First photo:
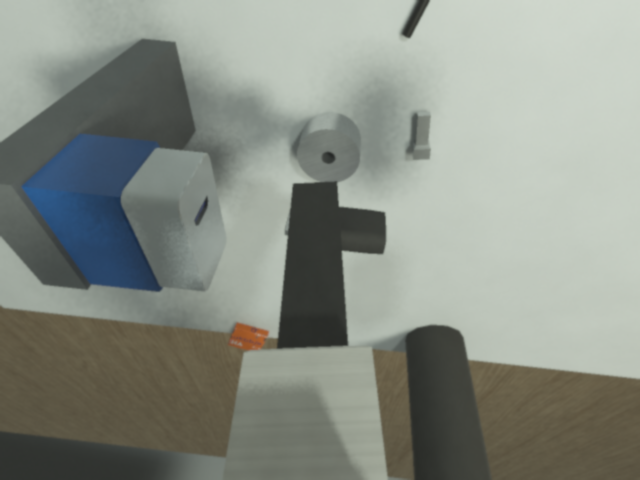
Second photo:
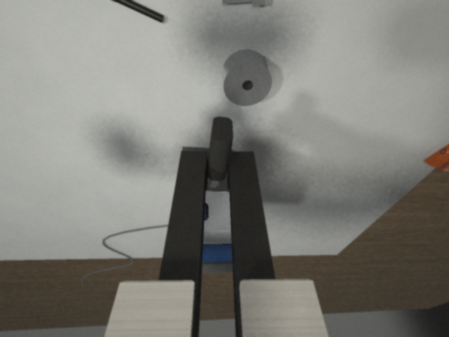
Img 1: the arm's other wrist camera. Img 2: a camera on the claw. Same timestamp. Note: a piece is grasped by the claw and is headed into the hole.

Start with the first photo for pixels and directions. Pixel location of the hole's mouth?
(202, 211)
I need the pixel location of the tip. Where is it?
(287, 222)
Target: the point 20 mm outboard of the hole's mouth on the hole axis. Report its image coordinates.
(253, 217)
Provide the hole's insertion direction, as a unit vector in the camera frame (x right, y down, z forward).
[-0.99, -0.11, 0.02]
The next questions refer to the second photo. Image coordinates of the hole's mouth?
(205, 211)
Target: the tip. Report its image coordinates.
(214, 178)
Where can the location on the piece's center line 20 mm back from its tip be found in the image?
(218, 154)
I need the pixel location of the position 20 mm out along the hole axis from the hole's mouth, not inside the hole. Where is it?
(207, 193)
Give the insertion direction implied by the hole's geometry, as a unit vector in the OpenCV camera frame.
[-0.13, 0.66, 0.74]
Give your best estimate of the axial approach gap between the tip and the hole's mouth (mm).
32.4
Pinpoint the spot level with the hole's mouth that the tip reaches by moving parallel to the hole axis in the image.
(209, 208)
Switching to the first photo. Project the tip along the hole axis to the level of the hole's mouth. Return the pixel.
(205, 213)
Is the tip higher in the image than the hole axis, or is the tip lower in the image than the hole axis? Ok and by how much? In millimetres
0.6 mm lower
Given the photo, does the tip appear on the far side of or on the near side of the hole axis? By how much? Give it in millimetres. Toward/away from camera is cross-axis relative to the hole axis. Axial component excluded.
3.9 mm to the far side
